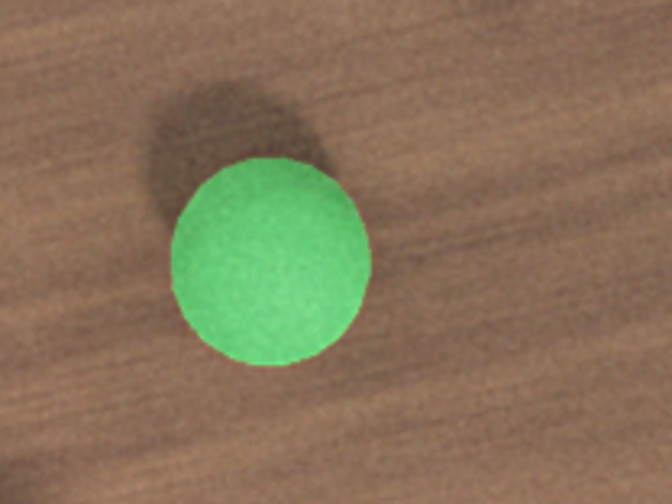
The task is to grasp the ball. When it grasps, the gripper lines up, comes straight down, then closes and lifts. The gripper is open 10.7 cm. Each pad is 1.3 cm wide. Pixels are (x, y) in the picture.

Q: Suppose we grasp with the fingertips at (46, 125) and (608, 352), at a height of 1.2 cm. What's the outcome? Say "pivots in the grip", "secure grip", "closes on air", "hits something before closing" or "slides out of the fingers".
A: secure grip
